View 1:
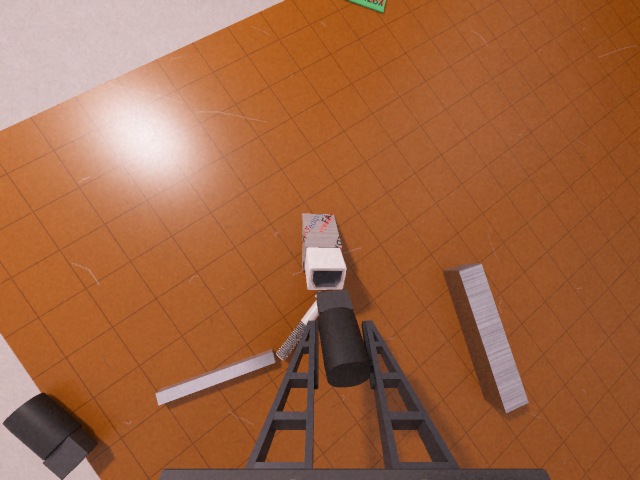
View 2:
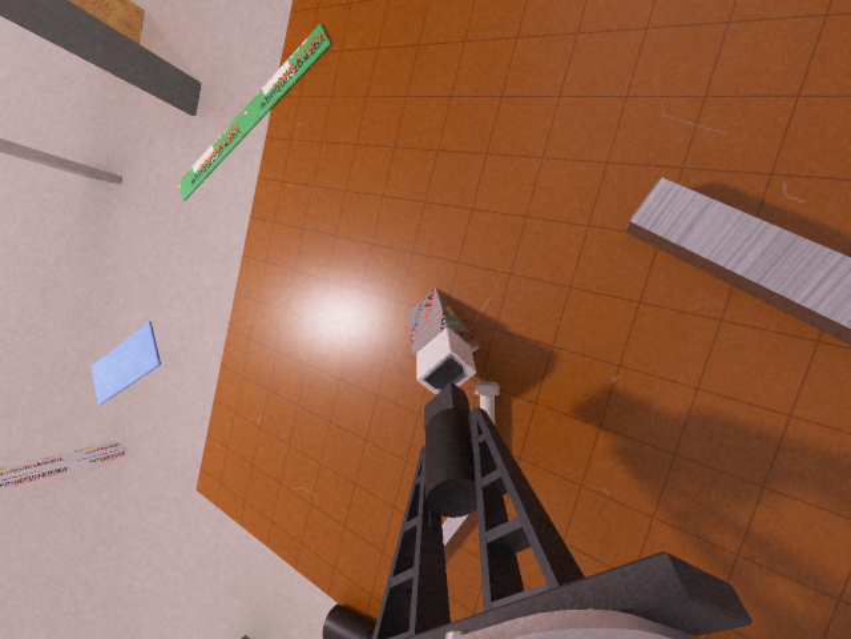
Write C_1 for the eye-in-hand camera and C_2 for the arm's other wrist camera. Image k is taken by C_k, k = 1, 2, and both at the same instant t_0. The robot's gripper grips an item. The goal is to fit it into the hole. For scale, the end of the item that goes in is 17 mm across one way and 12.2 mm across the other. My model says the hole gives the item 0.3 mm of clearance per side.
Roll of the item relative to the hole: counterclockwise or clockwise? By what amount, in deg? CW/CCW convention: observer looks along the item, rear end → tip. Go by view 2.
counterclockwise, 5°
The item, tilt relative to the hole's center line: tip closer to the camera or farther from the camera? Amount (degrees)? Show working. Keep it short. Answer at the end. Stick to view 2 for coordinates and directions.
Tip at (448, 401)
30 mm back along its center line: (452, 459)
If it were straight, that would be at (455, 460)
The difference has a component of 1.5 px closer to the camera
At about 1.99 px/mm, that's 1.5 / 1.99 = 0.8 mm
Its rear end leans asin(0.8 / 30) = 2° that way, so its tip points farther from the camera
Answer: farther, 2°
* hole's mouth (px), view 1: (326, 279)
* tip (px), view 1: (331, 299)
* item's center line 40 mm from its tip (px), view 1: (346, 364)
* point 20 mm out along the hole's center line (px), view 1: (332, 303)
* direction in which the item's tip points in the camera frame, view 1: [-0.12, -0.50, 0.85]
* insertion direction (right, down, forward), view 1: [-0.12, -0.54, 0.83]
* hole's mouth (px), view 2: (446, 376)
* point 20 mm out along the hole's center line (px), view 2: (450, 406)
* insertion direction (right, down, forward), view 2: [-0.03, -0.48, 0.88]
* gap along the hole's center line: 17.7 mm
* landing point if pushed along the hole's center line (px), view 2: (444, 374)
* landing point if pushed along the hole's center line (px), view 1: (327, 278)
